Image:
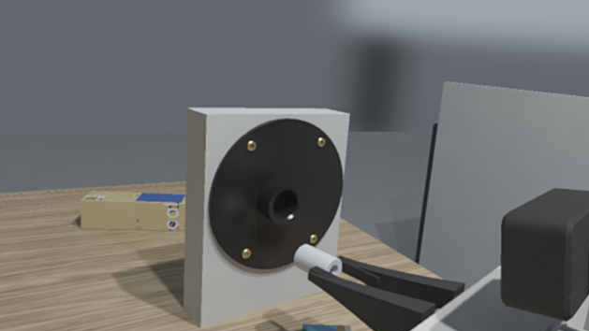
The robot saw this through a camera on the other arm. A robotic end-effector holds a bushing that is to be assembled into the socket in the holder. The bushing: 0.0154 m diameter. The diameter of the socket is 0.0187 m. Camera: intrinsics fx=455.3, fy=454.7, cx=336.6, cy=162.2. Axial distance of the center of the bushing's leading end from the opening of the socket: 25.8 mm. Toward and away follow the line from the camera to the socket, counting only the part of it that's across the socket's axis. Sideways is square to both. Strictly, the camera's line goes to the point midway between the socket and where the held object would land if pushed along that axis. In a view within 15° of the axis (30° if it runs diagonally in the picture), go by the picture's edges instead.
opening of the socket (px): (286, 204)
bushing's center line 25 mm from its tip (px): (333, 270)
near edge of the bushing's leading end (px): (296, 252)
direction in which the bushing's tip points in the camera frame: [-0.74, -0.21, 0.64]
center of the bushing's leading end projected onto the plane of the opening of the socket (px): (280, 241)

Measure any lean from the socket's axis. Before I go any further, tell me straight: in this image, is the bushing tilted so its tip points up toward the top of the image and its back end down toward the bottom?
No

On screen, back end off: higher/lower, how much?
Higher, 5°

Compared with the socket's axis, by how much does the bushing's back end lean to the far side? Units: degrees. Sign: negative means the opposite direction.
7

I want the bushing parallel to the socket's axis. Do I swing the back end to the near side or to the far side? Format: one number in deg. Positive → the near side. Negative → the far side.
7
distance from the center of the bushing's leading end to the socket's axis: 25.3 mm
